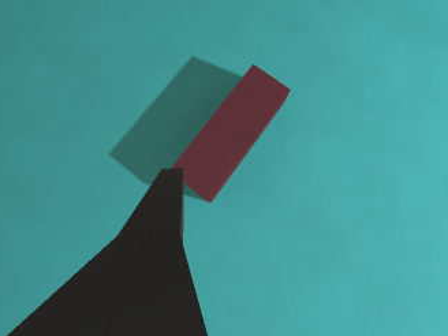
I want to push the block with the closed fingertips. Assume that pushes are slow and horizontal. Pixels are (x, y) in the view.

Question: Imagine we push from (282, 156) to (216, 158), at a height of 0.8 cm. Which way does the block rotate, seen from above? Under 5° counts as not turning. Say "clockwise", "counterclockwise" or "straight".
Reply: clockwise
